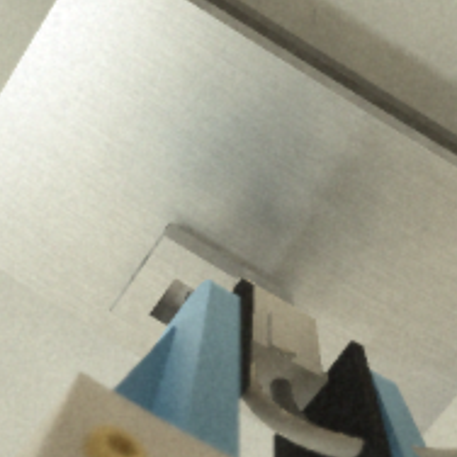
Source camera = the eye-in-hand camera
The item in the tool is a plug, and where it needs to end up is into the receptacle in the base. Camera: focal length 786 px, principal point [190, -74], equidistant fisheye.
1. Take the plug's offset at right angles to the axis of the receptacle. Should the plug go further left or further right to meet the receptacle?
left
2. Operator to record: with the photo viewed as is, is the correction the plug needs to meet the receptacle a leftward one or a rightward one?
Leftward
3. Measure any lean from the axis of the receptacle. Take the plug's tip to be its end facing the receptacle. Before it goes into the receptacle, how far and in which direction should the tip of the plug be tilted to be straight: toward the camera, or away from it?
3° away from the camera
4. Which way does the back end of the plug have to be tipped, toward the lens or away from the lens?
Toward the lens
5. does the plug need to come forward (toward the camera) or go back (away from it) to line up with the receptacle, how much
back, 7 mm
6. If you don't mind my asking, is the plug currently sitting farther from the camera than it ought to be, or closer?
closer
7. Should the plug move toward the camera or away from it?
away
